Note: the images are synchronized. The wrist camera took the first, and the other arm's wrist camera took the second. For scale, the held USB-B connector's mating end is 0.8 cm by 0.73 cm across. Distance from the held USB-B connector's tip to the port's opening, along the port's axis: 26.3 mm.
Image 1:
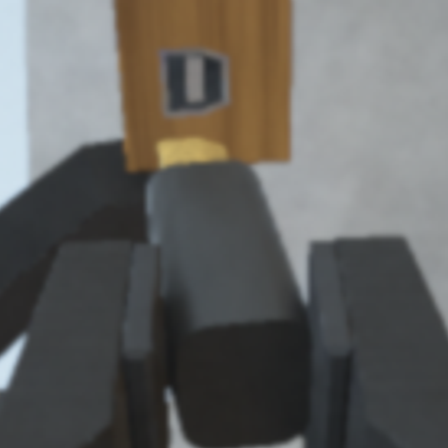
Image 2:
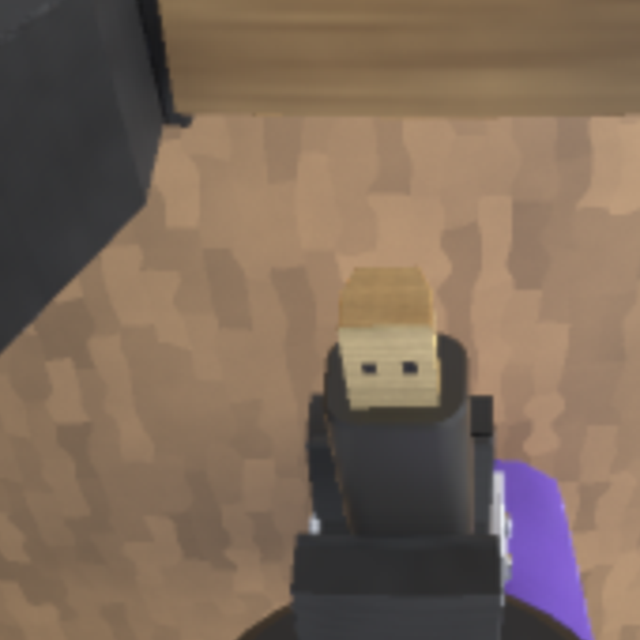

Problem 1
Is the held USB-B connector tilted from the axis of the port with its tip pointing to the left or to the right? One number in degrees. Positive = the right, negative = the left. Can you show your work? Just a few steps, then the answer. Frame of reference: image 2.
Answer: Tip at (385, 296)
30 mm back along its center line: (407, 476)
If it were straight, that would be at (394, 487)
The difference has a component of 14.0 px to the right
At about 9.68 px/mm, that's 14.0 / 9.68 = 1.4 mm
Its rear end leans asin(1.4 / 30) = 3° that way, so its tip points to the left
Answer: -3

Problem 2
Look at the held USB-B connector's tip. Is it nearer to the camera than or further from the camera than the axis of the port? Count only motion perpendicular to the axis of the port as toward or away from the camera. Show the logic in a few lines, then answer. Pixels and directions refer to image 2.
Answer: Image 2: tip at (385, 296), port at (376, 34)
Image 1: tip at (192, 170), port at (195, 82)
Let g be the gap along the axis, d the offset away from image 2's camera, and s the offset to the right in image 2
s ≈ 0.0 mm
In image 2 it looks 22.8 mm out along the axis: 0.83 g - 0.56 d = 22.8
In image 1 it looks -1.8 mm across the axis (right is positive): 0.99 d + 0.16 s = -1.8
Solving: g = 26.2 mm, d = -1.8 mm
Answer: nearer

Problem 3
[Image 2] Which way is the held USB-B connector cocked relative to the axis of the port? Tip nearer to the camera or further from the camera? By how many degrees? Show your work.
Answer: Tip at (385, 296)
30 mm back along its center line: (407, 476)
If it were straight, that would be at (394, 487)
The difference has a component of 10.8 px further from the camera
At about 7.65 px/mm, that's 10.8 / 7.65 = 1.4 mm
Its rear end leans asin(1.4 / 30) = 3° that way, so its tip points nearer to the camera
Answer: nearer, 3 degrees
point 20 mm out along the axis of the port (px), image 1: (204, 146)
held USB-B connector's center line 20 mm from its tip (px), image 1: (213, 256)
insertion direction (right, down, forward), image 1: [-0.05, -0.59, 0.81]
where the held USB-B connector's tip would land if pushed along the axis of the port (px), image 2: (376, 48)
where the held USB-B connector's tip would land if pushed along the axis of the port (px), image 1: (181, 82)
